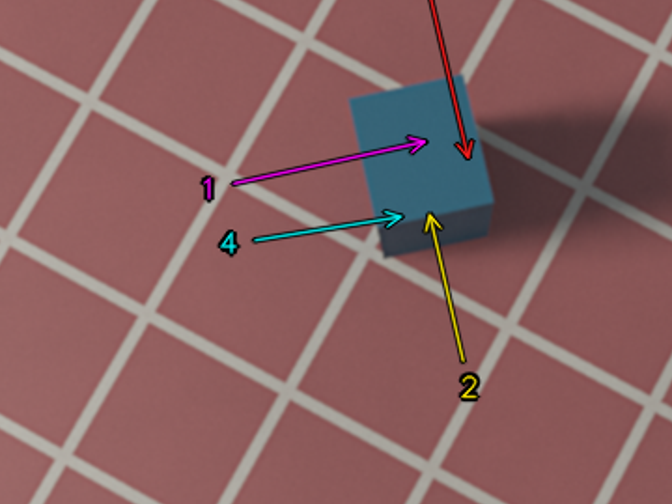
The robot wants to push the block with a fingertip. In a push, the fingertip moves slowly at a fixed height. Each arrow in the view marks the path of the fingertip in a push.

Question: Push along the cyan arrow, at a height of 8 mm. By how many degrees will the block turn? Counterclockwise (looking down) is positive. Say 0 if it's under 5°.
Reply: 27
